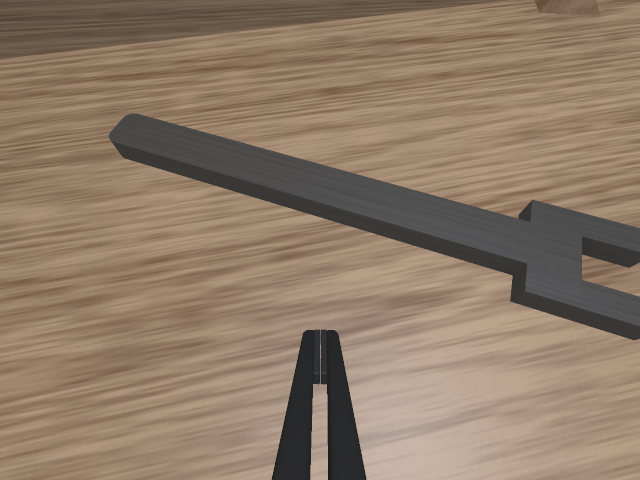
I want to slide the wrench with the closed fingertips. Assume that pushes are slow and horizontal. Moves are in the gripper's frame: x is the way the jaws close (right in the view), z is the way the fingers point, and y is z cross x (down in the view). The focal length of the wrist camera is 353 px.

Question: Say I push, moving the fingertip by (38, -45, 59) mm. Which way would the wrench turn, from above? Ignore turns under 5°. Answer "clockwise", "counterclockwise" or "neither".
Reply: counterclockwise

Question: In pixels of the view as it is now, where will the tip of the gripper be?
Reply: (410, 164)
